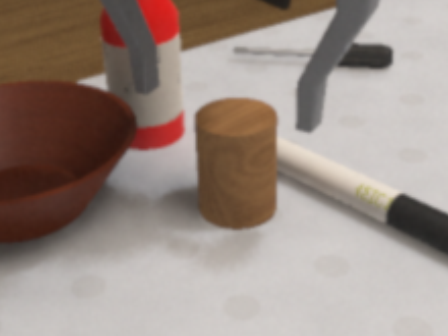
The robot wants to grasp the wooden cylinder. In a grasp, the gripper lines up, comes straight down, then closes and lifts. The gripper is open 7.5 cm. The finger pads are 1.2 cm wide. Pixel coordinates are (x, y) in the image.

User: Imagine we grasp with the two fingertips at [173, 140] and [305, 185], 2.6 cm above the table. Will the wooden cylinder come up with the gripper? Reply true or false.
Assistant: true
